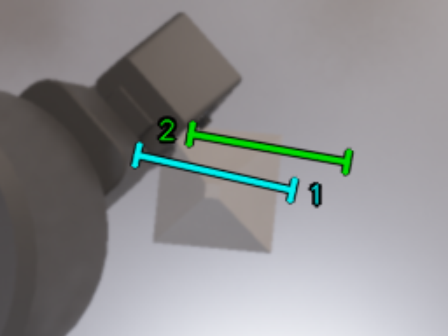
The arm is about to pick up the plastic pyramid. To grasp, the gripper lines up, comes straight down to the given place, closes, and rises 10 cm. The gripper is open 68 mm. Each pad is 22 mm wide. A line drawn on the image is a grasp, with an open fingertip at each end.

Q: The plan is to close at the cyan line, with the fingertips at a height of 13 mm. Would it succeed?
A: No
